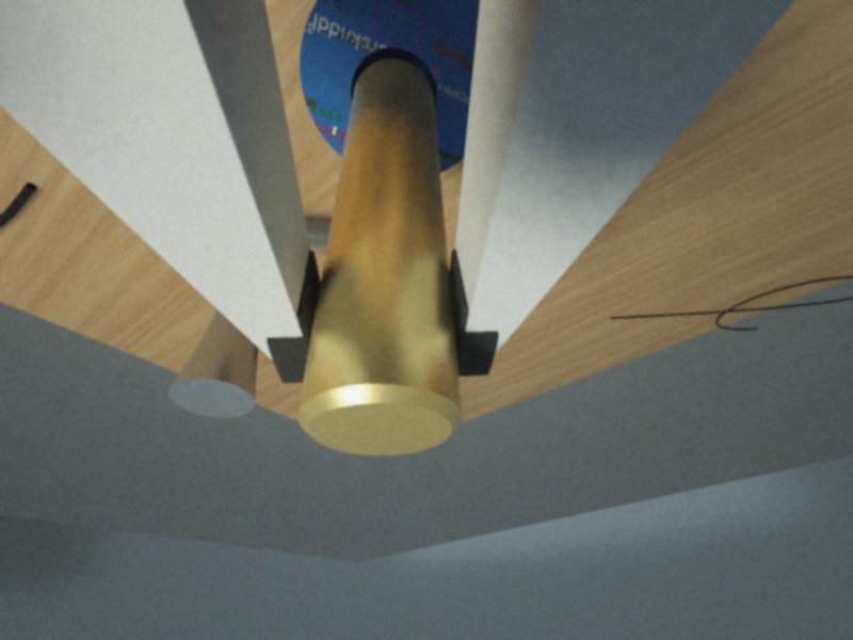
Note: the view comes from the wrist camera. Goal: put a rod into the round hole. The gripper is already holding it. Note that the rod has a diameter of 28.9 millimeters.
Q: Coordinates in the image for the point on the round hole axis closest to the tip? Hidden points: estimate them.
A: x=394, y=99

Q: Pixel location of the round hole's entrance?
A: x=394, y=97

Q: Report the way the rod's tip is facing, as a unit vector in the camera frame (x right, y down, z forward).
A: [-0.03, -0.80, 0.60]

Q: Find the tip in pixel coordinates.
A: x=393, y=101

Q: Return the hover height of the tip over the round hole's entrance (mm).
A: 1

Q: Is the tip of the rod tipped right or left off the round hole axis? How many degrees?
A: 1° right

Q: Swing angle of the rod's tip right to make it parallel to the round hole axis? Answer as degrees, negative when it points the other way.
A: -1

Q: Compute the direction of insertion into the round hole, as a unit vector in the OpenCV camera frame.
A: [-0.06, -0.76, 0.64]

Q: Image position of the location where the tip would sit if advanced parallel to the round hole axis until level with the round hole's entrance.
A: x=393, y=100

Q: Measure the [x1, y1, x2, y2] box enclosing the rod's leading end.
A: [359, 63, 427, 134]

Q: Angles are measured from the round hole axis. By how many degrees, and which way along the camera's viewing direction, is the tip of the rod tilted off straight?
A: 3° toward the camera

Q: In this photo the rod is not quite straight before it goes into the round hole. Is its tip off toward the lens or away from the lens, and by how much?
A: Toward the lens, 3°

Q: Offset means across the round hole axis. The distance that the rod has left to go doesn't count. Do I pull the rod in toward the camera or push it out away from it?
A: Pull it in toward the camera, 1 mm.

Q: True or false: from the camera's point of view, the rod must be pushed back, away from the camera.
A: False

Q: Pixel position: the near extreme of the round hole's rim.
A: x=393, y=47
